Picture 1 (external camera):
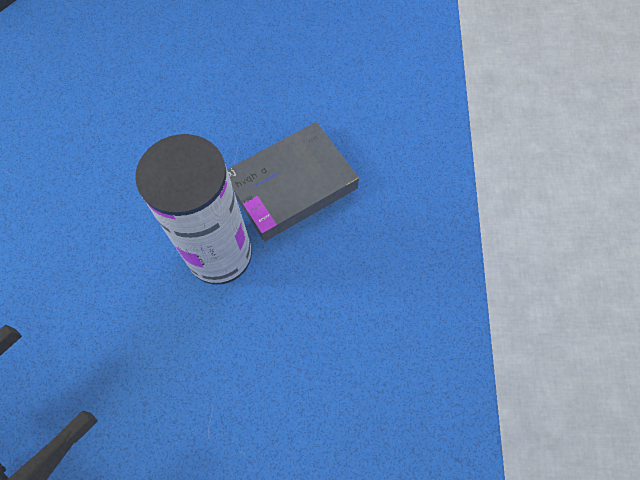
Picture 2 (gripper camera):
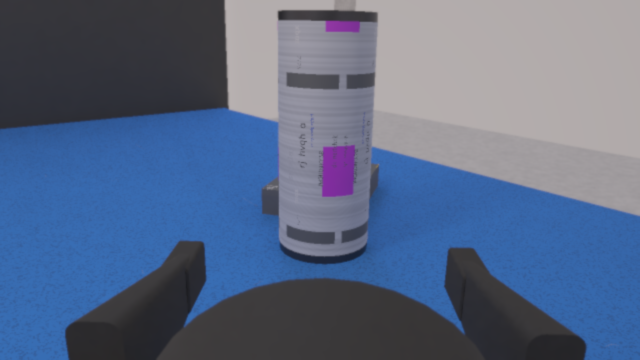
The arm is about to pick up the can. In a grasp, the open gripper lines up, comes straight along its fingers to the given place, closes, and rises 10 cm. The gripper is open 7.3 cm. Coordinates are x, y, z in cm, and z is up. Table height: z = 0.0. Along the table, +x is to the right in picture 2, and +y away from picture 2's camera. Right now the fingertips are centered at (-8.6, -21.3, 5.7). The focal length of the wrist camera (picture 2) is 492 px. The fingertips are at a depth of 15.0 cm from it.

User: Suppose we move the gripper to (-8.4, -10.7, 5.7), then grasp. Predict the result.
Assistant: The fingers miss it, and close on air.

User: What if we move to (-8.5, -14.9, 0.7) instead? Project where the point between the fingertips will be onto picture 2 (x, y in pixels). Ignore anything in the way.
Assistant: (322, 300)
